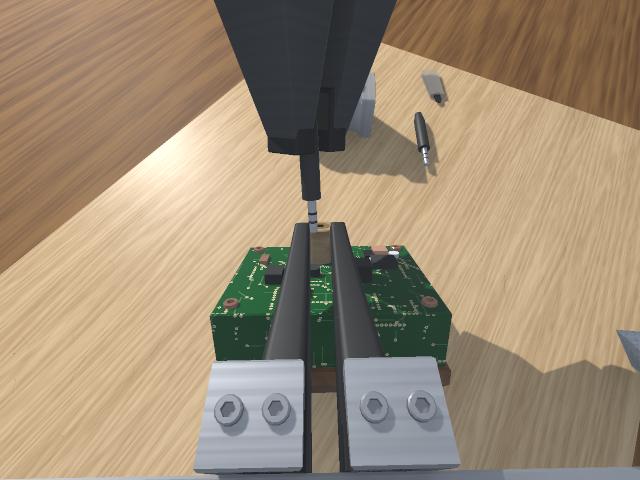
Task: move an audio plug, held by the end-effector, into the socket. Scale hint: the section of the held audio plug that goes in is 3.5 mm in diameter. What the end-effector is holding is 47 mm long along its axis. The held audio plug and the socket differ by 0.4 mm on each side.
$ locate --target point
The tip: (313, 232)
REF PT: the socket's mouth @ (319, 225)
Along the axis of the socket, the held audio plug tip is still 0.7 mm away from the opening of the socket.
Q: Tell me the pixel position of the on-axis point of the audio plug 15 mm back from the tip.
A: (311, 196)

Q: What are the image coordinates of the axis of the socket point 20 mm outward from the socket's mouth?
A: (318, 180)

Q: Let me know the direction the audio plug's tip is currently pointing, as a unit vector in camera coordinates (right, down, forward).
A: [0.05, 0.93, 0.37]

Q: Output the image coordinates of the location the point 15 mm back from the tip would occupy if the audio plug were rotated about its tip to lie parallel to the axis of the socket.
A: (312, 195)

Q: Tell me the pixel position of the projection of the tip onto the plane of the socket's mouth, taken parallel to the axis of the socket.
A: (313, 233)

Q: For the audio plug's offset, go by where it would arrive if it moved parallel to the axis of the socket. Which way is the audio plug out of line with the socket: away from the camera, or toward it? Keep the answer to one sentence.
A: It is out of line toward the camera.
